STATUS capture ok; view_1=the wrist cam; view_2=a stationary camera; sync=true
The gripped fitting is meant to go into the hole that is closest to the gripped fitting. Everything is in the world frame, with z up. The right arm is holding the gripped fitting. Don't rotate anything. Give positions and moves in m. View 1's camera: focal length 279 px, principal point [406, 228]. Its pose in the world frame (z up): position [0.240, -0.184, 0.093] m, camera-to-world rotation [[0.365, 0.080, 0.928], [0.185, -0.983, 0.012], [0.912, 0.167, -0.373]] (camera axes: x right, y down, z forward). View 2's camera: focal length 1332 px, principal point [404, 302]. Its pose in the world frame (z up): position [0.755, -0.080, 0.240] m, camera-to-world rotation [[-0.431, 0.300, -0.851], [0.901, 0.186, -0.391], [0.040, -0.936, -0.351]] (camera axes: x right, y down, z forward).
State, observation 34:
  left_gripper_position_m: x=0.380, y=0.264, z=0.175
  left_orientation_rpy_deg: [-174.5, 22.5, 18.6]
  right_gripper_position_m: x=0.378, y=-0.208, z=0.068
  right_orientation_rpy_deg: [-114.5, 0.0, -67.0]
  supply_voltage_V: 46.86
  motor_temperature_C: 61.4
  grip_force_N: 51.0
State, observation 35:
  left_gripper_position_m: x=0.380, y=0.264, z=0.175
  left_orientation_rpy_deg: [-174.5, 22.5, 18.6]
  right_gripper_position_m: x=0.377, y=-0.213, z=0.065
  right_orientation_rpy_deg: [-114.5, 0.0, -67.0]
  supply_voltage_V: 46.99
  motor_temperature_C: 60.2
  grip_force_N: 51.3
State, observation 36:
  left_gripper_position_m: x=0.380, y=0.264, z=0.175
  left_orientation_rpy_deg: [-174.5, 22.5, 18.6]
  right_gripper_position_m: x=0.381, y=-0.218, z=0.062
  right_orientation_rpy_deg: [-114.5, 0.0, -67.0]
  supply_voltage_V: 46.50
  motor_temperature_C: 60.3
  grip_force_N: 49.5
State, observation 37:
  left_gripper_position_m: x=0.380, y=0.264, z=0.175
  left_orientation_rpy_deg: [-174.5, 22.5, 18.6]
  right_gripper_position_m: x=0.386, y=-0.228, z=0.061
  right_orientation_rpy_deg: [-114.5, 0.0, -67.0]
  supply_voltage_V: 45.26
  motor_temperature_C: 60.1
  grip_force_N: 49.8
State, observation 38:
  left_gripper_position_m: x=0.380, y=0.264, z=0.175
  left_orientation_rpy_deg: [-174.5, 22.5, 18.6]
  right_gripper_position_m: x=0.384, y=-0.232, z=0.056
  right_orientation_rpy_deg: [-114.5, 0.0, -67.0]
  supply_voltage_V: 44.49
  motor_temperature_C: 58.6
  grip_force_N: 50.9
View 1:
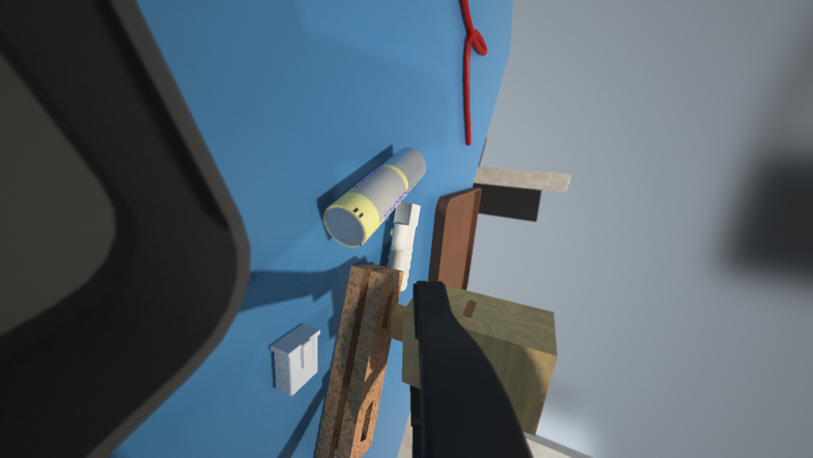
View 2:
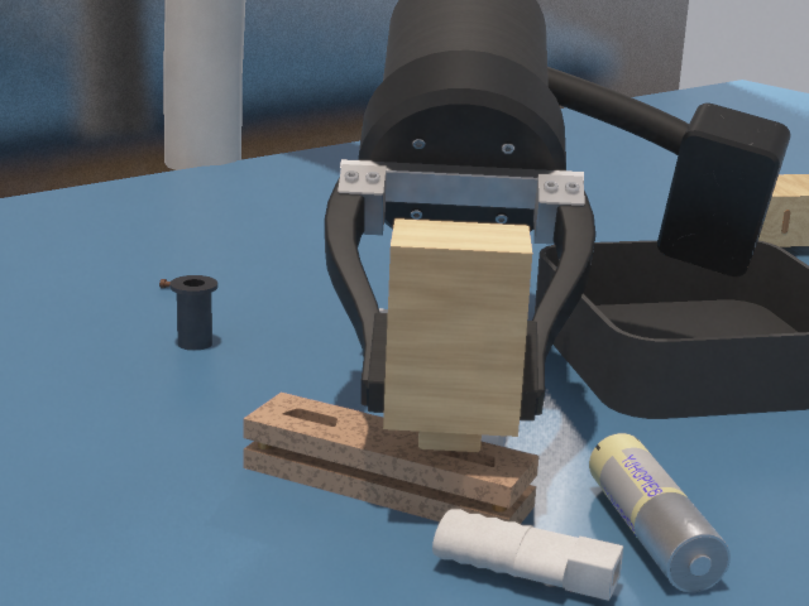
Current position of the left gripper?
x=0.380, y=0.264, z=0.175
